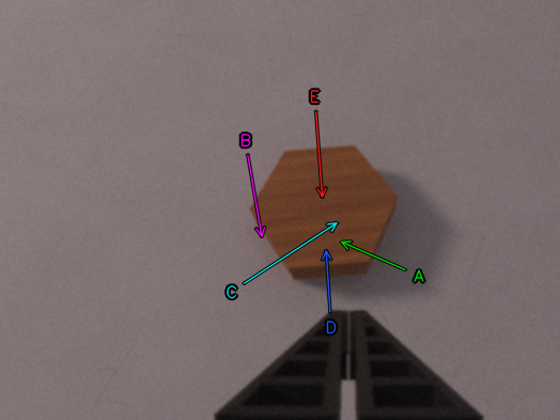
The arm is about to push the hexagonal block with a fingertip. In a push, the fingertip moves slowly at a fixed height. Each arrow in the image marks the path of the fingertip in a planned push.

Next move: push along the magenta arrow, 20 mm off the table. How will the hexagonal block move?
It slides, and turns counterclockwise by about 25° (seen from above).
